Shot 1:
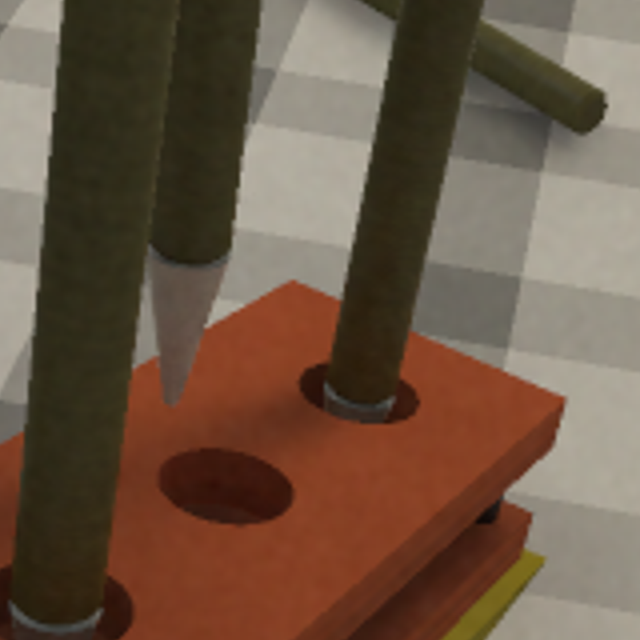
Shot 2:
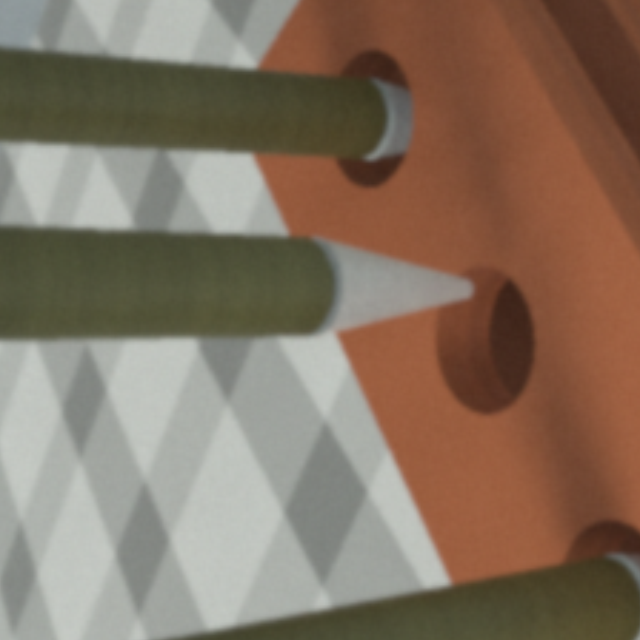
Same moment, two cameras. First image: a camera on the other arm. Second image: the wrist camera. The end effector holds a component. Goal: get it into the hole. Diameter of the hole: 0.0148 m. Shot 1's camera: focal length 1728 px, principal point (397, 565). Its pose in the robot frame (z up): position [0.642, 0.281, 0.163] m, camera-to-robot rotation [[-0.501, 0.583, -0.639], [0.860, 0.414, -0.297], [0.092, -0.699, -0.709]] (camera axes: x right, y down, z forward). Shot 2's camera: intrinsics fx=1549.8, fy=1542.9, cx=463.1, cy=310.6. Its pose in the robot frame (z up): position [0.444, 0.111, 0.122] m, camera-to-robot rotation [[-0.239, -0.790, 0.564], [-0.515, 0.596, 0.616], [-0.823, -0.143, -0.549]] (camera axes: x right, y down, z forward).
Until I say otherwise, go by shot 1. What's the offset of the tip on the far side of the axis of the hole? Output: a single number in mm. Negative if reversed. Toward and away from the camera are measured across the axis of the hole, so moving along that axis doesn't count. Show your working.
Shot 1: tip at (171, 401), hole at (226, 485)
Shot 2: tip at (466, 288), hole at (483, 340)
Let g be the gap along the axis, d the offset away from shot 1's camera, and s the offset to the right in shot 1
s ≈ -7.1 mm
In shot 1 it looks 7.8 mm out along the axis: 0.84 g + 0.54 d + 0.01 s = 7.8
In shot 2 it looks 1.3 mm out along the axis: 0.75 g - 0.59 d + 0.3 s = 1.3
Solving: g = 7.2 mm, d = 3.4 mm
Answer: 3.4
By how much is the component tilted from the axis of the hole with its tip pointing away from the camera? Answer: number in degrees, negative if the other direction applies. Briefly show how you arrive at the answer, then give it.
If it were straight, the component would be seen about 60° from end-on
It's seen about 60° from end-on
Its rear end leans 60 - 60 = 0°
Answer: 0
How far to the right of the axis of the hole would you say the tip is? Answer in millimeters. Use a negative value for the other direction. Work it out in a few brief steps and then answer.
Tip at (171, 401), hole at (226, 485)
Gap along the axis ≈ 7.2 mm
Pushed straight in, it lands at (162, 458)
Its miss has a component of 66.6 px to the left
Scale that way ≈ 9.33 px/mm
Offset = 66.6 / 9.33 = 7.1 mm
Answer: -7.1
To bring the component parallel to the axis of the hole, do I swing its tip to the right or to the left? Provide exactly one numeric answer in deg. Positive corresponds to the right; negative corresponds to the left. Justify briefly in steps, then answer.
Tip at (171, 401)
30 mm back along its center line: (200, 133)
If it were straight, that would be at (209, 134)
The difference has a component of 9.0 px to the left
At about 10.48 px/mm, that's 9.0 / 10.48 = 0.9 mm
Its rear end leans asin(0.9 / 30) = 2° that way, so its tip points to the right
Answer: -2
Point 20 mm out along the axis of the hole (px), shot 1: (254, 320)
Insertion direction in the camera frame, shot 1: [-0.20, 0.81, 0.56]
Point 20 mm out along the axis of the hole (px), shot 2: (318, 349)
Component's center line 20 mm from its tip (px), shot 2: (289, 286)
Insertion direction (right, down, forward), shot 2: [0.75, -0.03, 0.66]
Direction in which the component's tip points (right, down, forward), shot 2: [0.75, 0.00, 0.66]
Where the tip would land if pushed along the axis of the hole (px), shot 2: (523, 287)
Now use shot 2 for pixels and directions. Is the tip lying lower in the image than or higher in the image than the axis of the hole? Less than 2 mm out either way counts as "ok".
Higher
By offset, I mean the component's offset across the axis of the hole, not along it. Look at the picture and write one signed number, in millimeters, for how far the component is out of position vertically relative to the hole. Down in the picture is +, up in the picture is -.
-5.0 mm
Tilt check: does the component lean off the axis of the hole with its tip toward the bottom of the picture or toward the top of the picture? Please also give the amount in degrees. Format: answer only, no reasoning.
2° down
